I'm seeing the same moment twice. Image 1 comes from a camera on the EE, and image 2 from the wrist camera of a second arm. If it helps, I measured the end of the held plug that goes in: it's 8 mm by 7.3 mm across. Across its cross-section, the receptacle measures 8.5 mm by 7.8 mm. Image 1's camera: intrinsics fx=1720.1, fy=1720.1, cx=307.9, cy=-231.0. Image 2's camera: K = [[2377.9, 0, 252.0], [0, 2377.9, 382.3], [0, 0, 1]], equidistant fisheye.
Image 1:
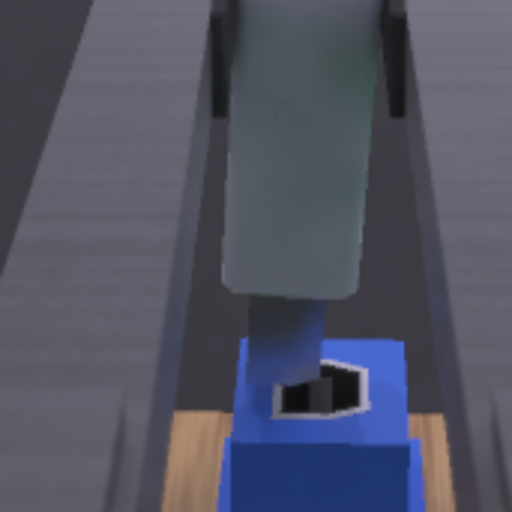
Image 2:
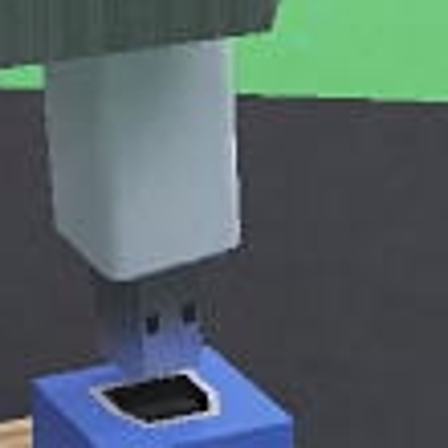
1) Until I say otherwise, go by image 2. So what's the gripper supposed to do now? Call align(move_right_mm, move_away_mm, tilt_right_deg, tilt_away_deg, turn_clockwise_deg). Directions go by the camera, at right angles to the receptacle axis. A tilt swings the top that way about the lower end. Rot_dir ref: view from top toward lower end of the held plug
align(0.5, -4.0, 4, 6, 1)
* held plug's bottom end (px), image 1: (283, 360)
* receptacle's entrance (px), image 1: (321, 388)
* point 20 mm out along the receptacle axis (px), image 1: (321, 205)
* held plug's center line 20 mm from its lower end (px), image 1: (294, 188)
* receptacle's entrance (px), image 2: (160, 399)
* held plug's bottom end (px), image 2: (155, 356)
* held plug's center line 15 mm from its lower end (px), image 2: (145, 207)
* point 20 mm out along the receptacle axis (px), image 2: (162, 187)
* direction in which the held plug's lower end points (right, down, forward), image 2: [0.04, 0.85, 0.52]
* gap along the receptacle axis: 2 mm
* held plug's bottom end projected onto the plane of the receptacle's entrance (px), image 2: (155, 380)
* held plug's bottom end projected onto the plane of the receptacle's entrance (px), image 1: (283, 381)
